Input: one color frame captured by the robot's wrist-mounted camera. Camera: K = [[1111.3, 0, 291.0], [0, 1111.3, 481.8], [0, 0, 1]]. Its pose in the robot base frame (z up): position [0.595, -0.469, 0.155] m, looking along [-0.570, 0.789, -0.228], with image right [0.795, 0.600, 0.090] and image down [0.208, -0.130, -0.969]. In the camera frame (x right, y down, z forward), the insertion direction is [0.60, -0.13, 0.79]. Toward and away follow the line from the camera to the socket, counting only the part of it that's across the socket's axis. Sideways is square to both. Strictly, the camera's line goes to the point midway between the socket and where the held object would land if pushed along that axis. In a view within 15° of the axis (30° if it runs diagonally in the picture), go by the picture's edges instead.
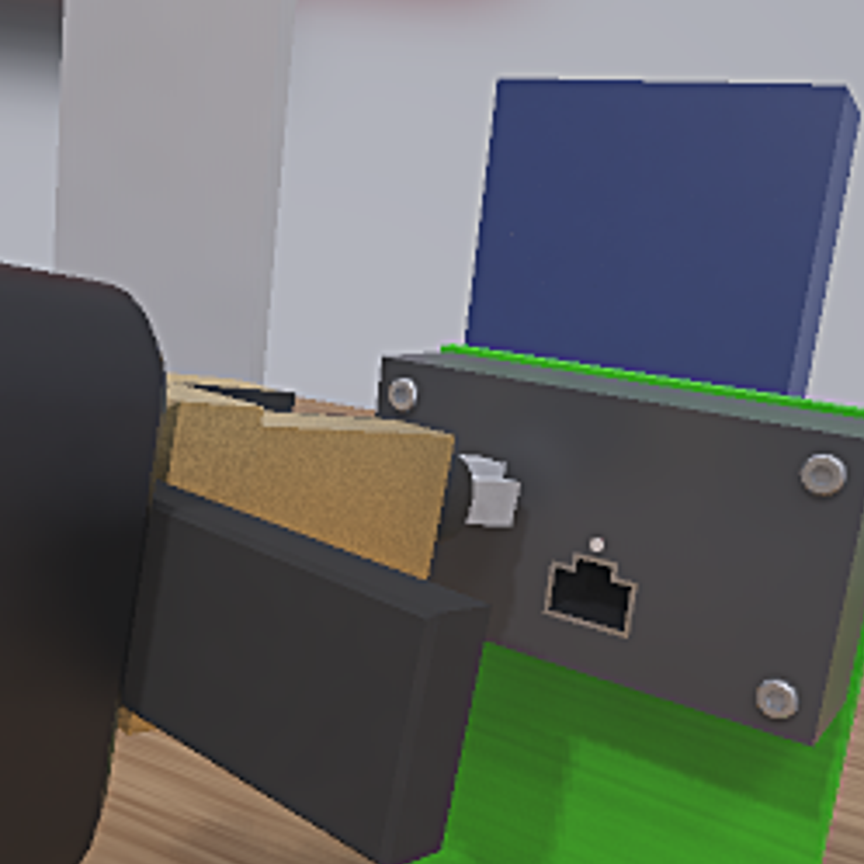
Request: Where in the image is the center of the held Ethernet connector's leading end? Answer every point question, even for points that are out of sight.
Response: (485, 495)

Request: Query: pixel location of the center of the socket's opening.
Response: (589, 598)

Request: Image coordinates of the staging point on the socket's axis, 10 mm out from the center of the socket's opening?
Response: (562, 613)

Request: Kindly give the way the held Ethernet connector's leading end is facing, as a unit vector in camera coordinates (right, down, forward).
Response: [0.70, 0.04, 0.71]

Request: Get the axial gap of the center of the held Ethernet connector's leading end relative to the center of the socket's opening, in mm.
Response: 4.6

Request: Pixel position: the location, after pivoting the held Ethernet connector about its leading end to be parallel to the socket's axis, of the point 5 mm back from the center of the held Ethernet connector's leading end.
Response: (470, 499)

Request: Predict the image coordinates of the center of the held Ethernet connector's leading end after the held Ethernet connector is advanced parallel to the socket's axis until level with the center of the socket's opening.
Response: (499, 491)

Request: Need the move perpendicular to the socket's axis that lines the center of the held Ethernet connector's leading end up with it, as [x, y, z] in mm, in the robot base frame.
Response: [17.1, 0.0, -13.1]

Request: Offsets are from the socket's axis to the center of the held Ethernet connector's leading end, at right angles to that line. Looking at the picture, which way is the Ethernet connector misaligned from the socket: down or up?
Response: Up

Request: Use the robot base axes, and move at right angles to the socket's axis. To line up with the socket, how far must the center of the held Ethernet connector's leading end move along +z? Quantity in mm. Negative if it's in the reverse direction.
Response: -13.1

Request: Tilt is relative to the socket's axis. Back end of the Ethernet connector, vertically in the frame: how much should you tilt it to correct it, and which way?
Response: 12°, down

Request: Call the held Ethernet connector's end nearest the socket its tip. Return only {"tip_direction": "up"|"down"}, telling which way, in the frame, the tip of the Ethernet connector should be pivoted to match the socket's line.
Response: {"tip_direction": "up"}

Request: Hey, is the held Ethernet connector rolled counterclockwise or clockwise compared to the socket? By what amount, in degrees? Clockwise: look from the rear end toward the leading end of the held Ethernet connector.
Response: 1° clockwise

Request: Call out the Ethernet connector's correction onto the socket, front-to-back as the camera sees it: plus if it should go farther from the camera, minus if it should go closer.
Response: -6.6 mm

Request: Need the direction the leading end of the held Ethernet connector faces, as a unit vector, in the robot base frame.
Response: [0.16, 0.98, -0.14]
